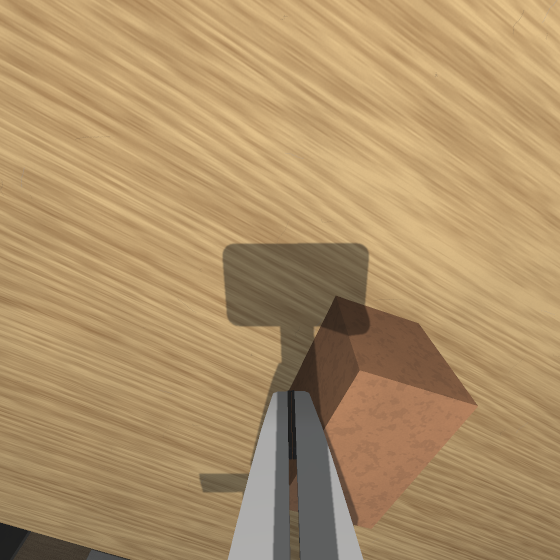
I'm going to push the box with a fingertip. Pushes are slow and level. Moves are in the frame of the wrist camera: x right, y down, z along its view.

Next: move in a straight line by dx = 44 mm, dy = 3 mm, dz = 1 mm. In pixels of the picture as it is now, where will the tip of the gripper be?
(394, 402)

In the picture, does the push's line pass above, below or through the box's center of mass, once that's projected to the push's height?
Above it

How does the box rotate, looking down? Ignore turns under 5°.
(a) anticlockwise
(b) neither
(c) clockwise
c
